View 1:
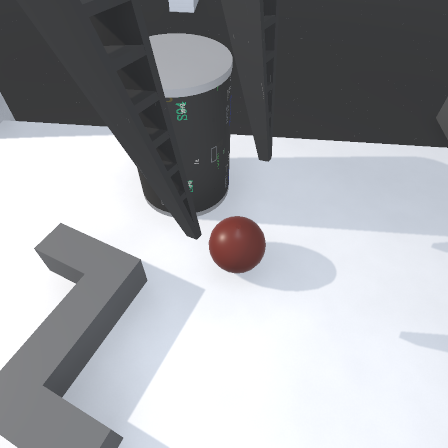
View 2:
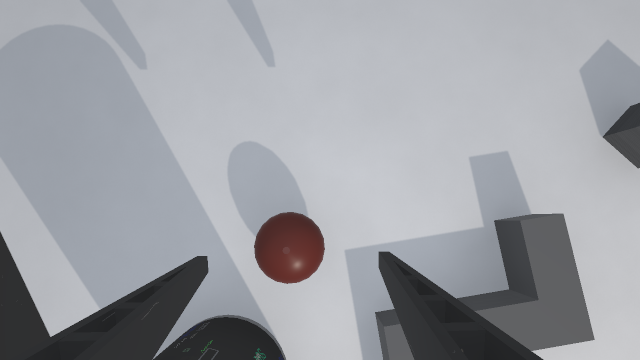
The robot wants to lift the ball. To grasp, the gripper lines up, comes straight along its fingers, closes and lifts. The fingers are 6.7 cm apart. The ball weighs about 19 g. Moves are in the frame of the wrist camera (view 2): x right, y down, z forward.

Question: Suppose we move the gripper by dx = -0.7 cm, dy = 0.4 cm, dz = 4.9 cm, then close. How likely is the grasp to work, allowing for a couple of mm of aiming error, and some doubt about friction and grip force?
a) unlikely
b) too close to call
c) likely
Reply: b
